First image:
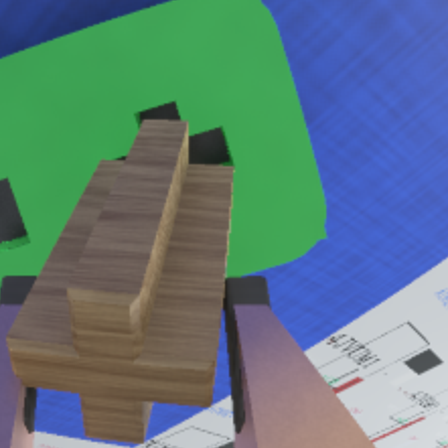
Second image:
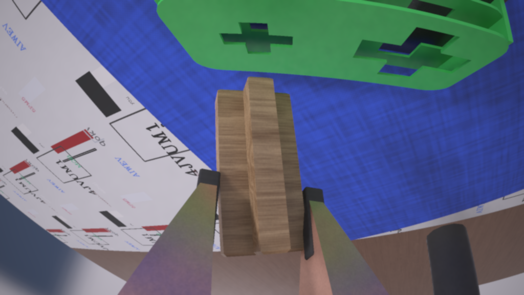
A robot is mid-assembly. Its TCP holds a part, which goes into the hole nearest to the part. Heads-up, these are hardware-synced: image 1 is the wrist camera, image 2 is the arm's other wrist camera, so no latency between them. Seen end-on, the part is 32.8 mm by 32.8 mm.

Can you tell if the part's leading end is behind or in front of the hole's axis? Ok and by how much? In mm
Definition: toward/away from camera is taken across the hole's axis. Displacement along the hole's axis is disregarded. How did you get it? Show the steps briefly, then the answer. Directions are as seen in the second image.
Tip at (252, 95), hole at (256, 40)
Gap along the axis ≈ 28.3 mm
Pushed straight in, it lands at (258, 40)
Its miss has a component of 0.1 px toward the viewer
Scale that way ≈ 0.88 px/mm
Offset = 0.1 / 0.88 = 0.1 mm
Final answer: in front, 0.1 mm

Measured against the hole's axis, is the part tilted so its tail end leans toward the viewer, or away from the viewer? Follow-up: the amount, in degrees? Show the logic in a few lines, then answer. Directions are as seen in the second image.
If it were straight, the part would be seen about 75° from end-on
It's seen about 60° from end-on
Its tail end leans 75 - 60 = 15° toward the viewer, so its tip points away from the viewer
Final answer: toward, 15°

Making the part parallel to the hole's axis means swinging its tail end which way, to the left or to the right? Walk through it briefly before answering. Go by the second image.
Tip at (252, 95)
50 mm back along its center line: (260, 204)
If it were straight, that would be at (240, 205)
The difference has a component of 18.3 px to the right
At about 2.36 px/mm, that's 18.3 / 2.36 = 7.8 mm
Its tail end leans asin(7.8 / 50) = 9° that way, so its tip points to the left
Final answer: left

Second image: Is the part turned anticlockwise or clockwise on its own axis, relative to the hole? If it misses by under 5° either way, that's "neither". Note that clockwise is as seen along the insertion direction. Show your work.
Across its tip, its midline runs from (219, 94) to (283, 97)
Matched to the hole, that would run from (219, 99) to (285, 92)
So it's rolled about 18° clockwise
Final answer: clockwise
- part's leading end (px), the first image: (167, 179)
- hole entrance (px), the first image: (172, 163)
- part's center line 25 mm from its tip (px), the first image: (151, 231)
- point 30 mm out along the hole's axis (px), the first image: (170, 179)
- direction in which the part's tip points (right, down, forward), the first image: [0.18, -0.49, 0.86]
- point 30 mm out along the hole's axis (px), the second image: (249, 99)
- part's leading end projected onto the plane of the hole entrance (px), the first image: (169, 164)

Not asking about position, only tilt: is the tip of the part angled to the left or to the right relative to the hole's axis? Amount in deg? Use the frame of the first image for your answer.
right, 6°

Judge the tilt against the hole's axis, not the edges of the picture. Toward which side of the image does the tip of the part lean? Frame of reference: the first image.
Right
